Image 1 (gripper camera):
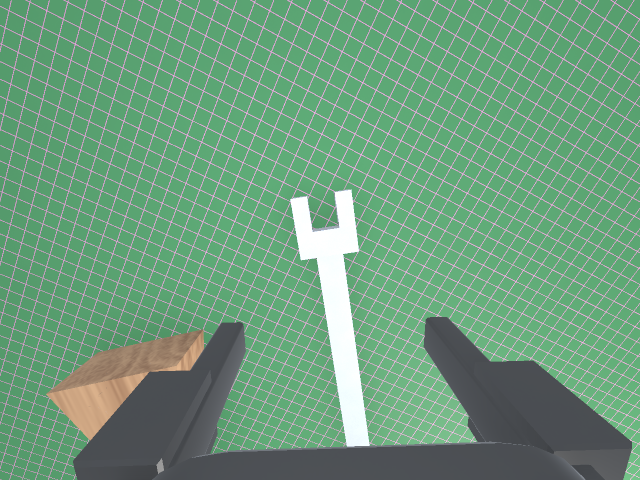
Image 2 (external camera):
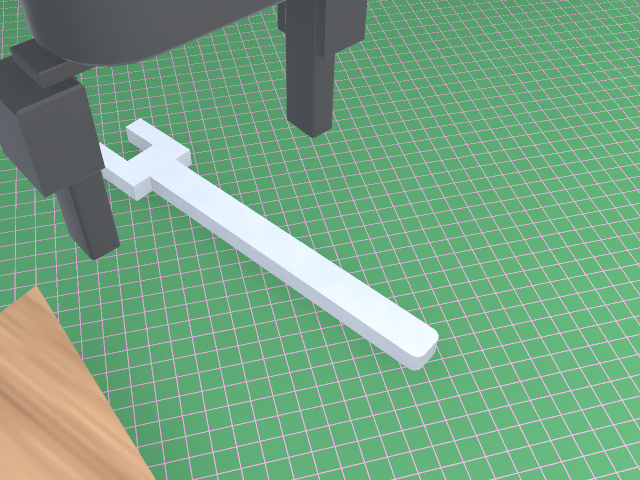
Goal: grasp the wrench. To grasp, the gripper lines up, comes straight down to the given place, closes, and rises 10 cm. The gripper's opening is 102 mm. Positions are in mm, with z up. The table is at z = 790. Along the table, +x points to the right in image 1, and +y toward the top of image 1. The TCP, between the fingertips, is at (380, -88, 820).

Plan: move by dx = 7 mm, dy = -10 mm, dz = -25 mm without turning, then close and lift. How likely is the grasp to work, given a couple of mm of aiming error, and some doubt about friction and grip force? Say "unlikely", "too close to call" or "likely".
likely
